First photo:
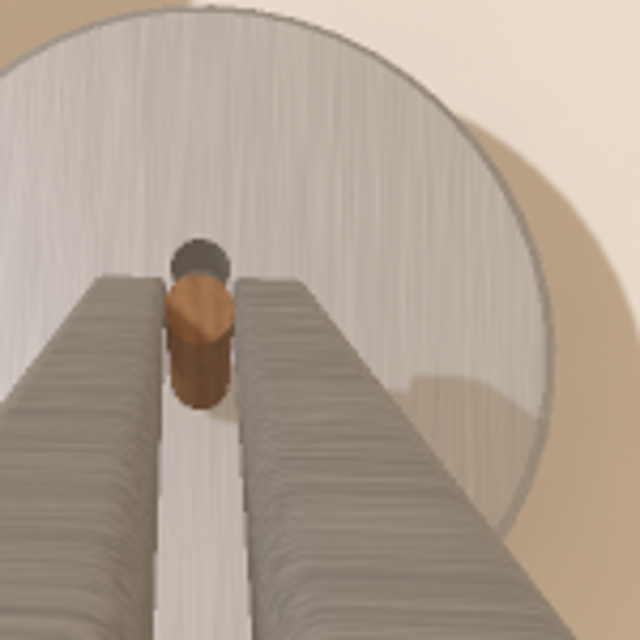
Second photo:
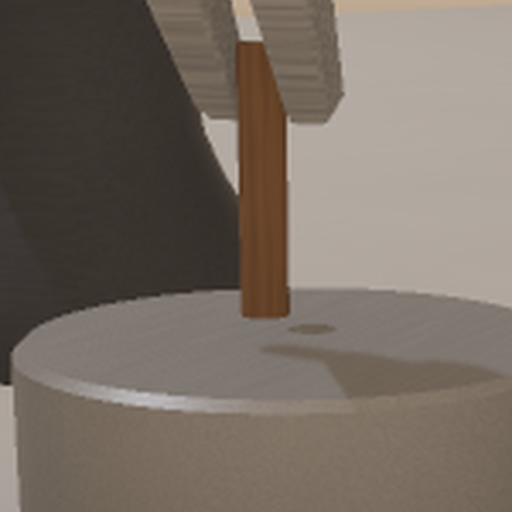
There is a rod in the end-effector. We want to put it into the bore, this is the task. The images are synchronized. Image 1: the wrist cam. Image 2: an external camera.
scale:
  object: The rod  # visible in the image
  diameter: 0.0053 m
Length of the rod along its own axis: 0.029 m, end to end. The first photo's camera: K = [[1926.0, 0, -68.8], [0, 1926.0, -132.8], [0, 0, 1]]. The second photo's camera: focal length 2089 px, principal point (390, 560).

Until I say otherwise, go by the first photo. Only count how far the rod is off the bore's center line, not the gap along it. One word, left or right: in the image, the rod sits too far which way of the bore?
left

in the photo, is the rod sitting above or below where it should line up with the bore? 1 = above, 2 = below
2

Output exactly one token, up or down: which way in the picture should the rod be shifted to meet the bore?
up
